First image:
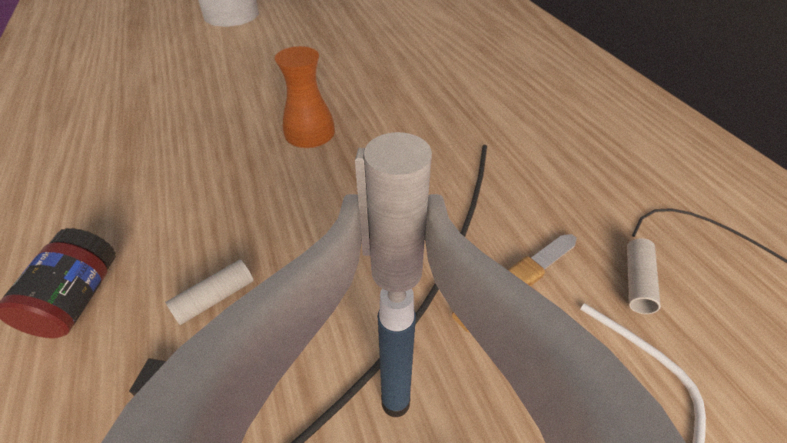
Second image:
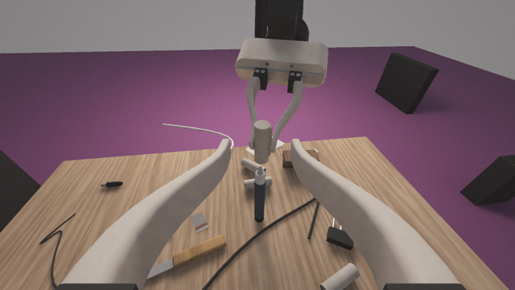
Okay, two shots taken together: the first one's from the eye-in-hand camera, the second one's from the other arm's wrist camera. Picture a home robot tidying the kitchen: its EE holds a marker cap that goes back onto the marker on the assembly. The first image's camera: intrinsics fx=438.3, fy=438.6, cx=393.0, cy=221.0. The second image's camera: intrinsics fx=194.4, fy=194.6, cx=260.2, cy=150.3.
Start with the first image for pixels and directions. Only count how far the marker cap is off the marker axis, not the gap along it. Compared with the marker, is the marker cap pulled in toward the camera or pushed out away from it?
Pulled in
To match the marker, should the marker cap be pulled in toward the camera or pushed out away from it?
Pushed out
